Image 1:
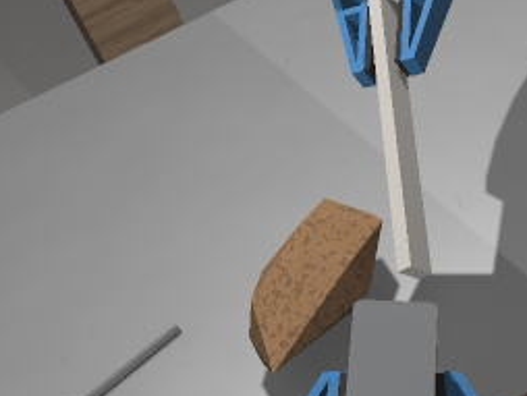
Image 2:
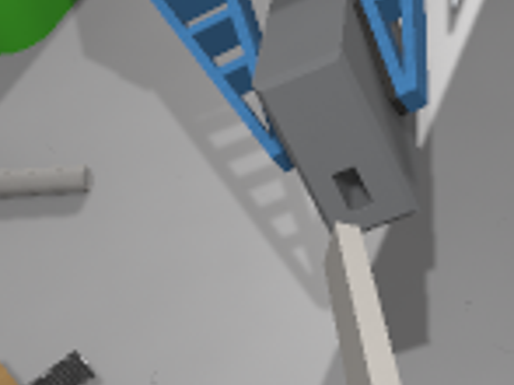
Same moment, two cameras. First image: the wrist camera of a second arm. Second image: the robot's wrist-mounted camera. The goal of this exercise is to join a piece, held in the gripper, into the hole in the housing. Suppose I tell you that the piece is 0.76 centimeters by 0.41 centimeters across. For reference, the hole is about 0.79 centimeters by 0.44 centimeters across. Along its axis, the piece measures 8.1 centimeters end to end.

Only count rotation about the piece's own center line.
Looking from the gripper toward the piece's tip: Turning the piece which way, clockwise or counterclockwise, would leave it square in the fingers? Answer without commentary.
counterclockwise
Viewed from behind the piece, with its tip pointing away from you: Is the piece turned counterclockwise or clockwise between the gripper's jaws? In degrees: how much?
15° clockwise
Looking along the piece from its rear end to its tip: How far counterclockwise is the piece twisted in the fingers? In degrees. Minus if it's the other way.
-15
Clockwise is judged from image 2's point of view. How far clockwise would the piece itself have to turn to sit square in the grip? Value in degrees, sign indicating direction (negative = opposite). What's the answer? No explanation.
-15
